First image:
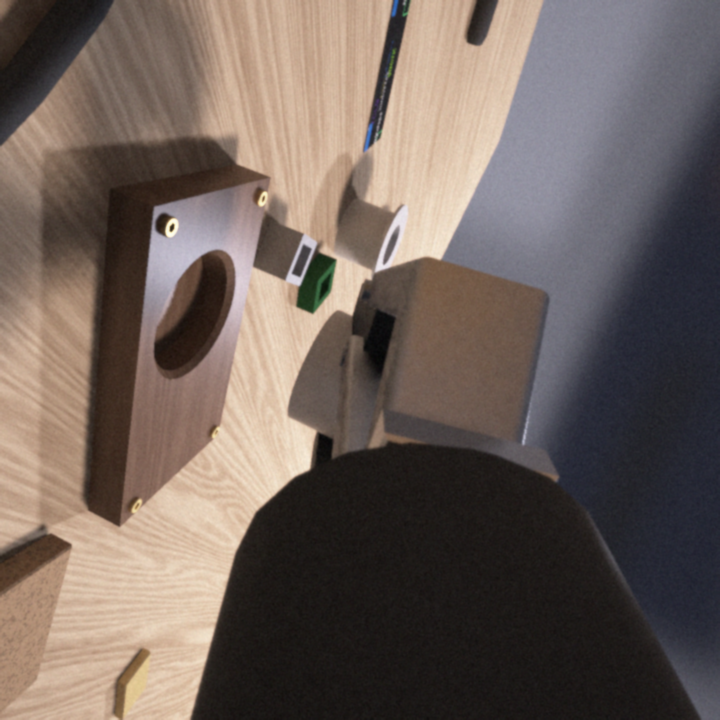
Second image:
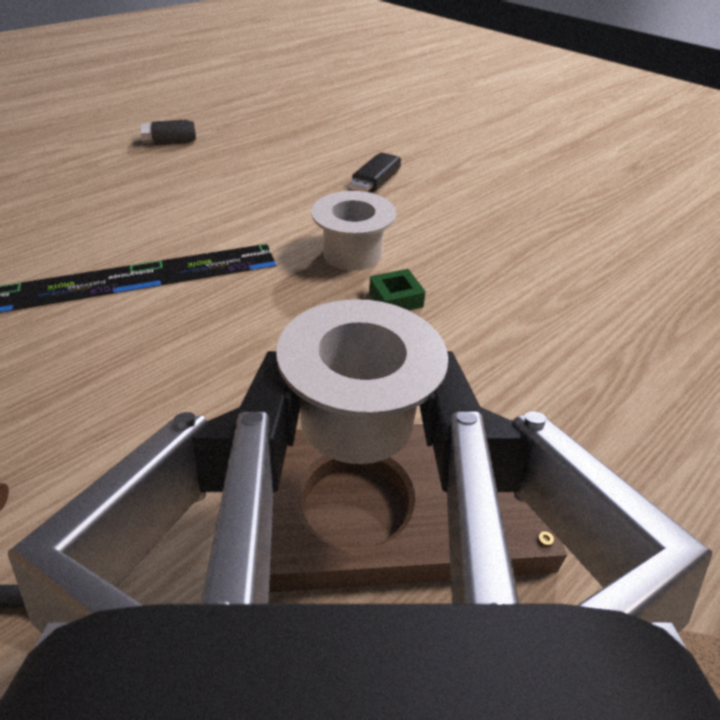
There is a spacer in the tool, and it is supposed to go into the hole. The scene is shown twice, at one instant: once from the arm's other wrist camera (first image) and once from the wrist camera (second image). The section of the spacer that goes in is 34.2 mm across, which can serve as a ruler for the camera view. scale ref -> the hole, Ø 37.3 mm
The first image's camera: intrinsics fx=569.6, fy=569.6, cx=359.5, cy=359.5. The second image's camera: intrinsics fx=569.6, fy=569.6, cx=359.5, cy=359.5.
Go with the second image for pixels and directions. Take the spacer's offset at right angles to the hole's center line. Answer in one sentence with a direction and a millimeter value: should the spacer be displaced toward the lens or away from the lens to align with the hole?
It should be displaced 1.5 mm toward the lens.

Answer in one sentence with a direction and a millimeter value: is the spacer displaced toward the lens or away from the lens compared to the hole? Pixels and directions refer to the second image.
It is displaced 1.5 mm away from the lens.

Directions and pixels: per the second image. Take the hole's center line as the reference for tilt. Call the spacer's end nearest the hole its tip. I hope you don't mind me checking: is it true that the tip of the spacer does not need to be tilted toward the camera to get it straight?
Yes

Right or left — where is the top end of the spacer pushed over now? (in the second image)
It is pushed over to the right.

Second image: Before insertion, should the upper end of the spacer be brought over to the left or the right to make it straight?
left
